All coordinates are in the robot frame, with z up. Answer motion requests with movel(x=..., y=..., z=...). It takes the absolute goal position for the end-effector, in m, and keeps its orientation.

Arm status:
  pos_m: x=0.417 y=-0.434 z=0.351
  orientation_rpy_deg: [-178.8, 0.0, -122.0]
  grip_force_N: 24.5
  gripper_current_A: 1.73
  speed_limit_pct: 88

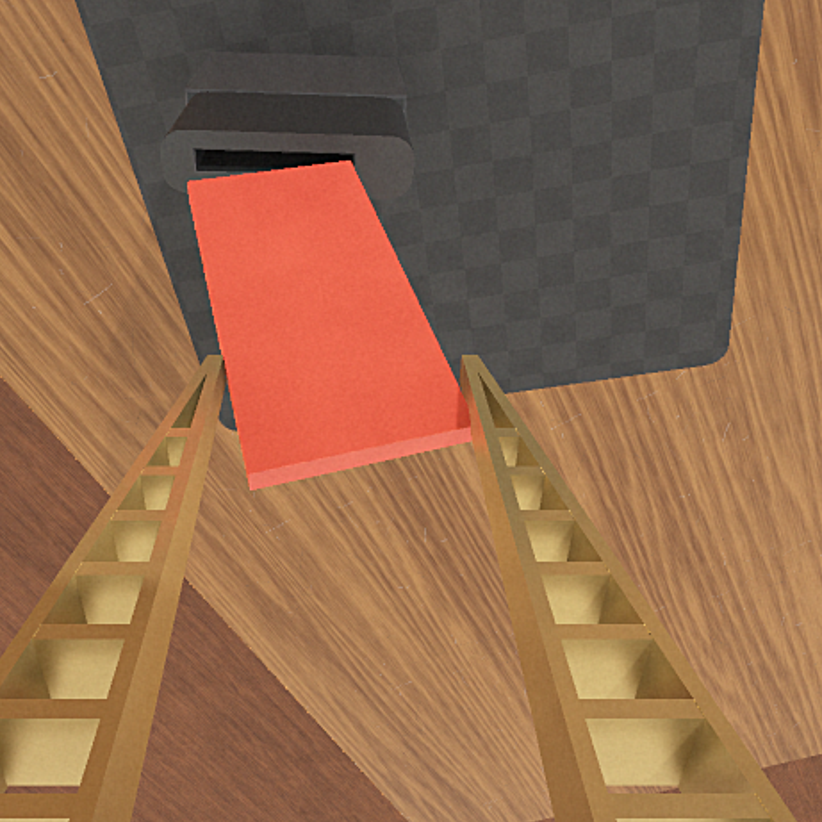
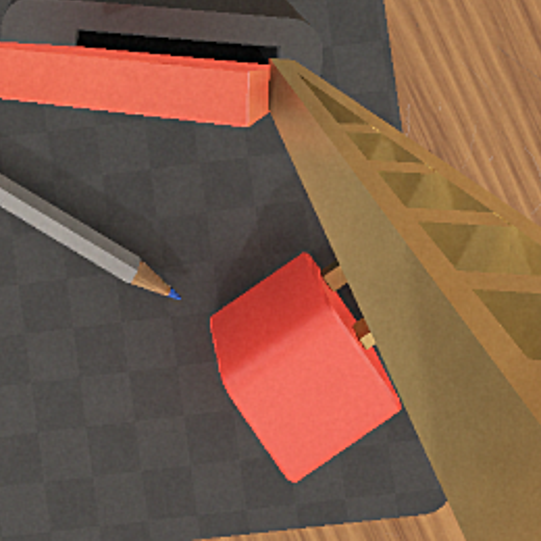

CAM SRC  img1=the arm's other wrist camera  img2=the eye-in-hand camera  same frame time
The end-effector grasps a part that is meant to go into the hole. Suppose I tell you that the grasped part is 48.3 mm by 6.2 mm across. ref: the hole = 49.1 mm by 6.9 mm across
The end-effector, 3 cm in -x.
movel(x=0.387, y=-0.434, z=0.351)

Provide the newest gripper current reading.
1.73 A
